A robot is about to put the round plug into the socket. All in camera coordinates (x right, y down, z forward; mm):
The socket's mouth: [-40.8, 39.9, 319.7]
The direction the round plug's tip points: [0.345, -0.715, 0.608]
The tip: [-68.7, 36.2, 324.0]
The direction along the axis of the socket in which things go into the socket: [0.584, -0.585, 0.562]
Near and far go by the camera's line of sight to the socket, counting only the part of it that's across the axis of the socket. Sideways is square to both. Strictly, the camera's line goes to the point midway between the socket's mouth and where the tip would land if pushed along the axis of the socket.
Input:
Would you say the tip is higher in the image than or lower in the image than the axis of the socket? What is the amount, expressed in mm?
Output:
22 mm higher
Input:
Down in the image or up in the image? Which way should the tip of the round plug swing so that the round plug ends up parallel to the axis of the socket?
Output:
down
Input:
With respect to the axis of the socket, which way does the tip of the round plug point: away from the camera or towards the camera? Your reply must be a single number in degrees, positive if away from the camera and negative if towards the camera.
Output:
5.4
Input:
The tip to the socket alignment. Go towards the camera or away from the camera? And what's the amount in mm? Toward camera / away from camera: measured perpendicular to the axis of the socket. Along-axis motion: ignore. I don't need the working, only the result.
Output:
14 mm towards
